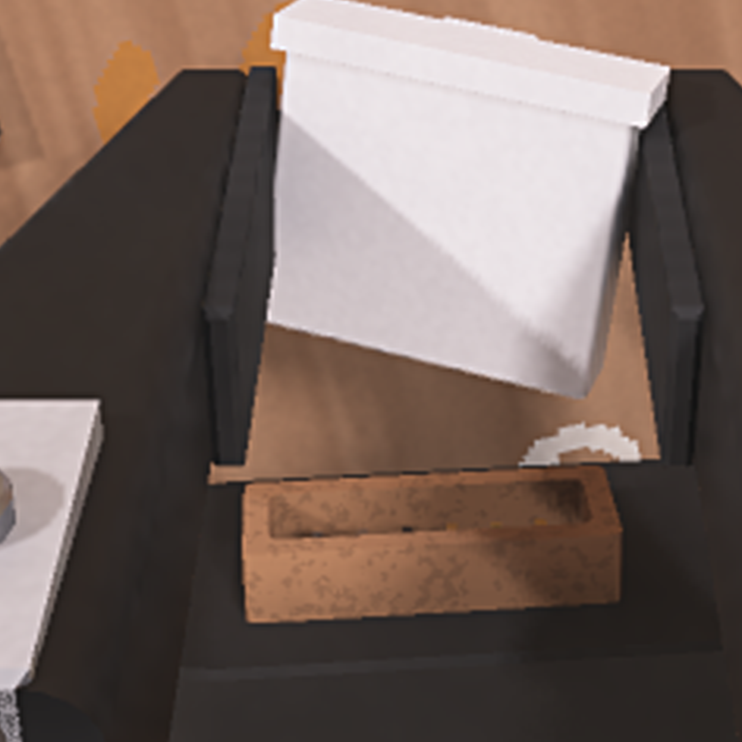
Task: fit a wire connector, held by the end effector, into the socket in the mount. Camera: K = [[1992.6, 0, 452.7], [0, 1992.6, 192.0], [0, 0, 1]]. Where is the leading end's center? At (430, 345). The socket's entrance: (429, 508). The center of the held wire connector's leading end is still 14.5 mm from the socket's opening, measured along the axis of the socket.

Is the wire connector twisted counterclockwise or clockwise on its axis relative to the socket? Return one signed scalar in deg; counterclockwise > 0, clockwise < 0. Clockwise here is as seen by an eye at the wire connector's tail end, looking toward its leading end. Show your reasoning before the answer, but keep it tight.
Across its leading end, its midline runs from (271, 306) to (594, 385)
Matched to the socket, that would run from (260, 330) to (596, 359)
So it's rolled about 21° clockwise
=> -21

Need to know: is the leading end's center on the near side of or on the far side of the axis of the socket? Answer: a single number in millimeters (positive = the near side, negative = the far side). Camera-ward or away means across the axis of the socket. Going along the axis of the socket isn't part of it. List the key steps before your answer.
Leading end at (430, 345), socket at (429, 508)
Gap along the axis ≈ 14.5 mm
Pushed straight in, it lands at (434, 547)
Its miss has a component of 39.4 px to the near side
Scale that way ≈ 7.99 px/mm
Offset = 39.4 / 7.99 = 4.9 mm
=> 4.9

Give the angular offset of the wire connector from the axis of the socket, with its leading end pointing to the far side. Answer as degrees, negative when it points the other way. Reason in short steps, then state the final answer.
Leading end at (430, 345)
10 mm back along its center line: (451, 195)
If it were straight, that would be at (426, 194)
The difference has a component of 0.7 px to the far side
At about 6.16 px/mm, that's 0.7 / 6.16 = 0.1 mm
Its tail end leans asin(0.1 / 10) = 1° that way, so its leading end points to the near side
=> -1

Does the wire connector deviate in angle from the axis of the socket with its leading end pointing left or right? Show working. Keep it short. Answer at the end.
Leading end at (430, 345)
10 mm back along its center line: (451, 195)
If it were straight, that would be at (426, 194)
The difference has a component of 24.3 px right
At about 16.68 px/mm, that's 24.3 / 16.68 = 1.5 mm
Its tail end leans asin(1.5 / 10) = 9° that way, so its leading end points left
=> left

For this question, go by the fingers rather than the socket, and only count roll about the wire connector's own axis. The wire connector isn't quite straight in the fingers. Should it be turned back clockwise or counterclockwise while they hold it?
It should be turned back counterclockwise, 16 degrees.

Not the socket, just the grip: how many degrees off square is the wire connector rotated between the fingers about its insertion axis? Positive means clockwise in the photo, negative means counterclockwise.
16°
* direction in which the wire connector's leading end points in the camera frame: [-0.13, 0.93, 0.35]
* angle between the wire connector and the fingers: 99°
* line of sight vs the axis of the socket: 59°
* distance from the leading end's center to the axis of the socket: 4.9 mm
